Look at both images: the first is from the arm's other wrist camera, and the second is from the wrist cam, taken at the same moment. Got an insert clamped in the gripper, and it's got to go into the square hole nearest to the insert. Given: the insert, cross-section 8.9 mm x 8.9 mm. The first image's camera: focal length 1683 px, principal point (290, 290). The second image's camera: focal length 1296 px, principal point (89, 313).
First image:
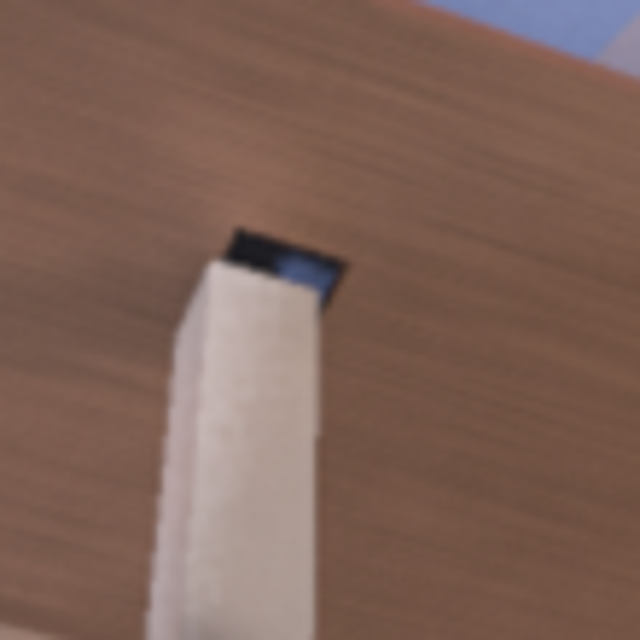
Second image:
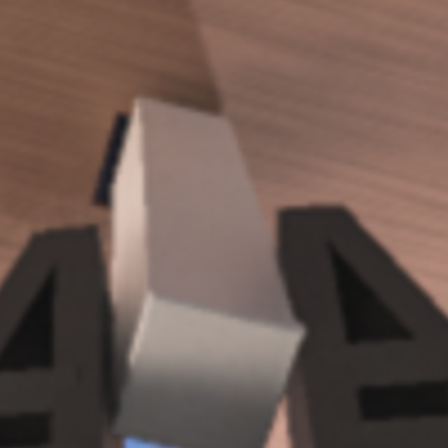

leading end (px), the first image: (246, 311)
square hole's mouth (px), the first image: (273, 286)
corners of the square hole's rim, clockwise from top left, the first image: (236, 225), (352, 261), (307, 343), (196, 310)
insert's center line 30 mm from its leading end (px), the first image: (228, 622)
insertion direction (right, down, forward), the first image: [0.03, -0.67, 0.74]
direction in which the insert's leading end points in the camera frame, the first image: [0.02, -0.69, 0.72]
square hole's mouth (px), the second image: (150, 171)
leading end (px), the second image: (171, 151)
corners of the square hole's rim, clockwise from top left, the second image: (116, 111), (212, 136), (184, 228), (90, 204)
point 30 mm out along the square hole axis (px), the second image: (163, 276)
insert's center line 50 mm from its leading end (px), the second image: (198, 340)
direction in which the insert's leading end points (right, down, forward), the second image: [0.03, -0.35, 0.94]
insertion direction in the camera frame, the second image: [0.01, -0.37, 0.93]
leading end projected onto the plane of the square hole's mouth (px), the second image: (170, 149)
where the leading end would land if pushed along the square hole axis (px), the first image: (247, 304)
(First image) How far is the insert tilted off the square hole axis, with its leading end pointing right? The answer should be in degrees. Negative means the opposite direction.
-1
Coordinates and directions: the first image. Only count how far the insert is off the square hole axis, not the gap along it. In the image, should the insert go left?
No
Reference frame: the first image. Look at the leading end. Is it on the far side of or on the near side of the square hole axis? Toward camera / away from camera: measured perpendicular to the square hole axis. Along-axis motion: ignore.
far side
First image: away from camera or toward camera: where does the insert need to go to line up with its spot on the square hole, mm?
toward camera, 2.1 mm
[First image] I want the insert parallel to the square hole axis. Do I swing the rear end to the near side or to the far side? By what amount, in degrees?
near side, 2 degrees
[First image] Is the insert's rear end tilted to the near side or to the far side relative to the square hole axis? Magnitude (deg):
far side, 2 degrees
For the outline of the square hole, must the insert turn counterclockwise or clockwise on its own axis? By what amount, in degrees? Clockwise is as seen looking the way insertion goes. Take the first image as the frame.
clockwise, 1 degree
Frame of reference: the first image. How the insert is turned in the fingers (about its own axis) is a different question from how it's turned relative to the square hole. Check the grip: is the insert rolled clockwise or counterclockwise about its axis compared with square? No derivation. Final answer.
clockwise
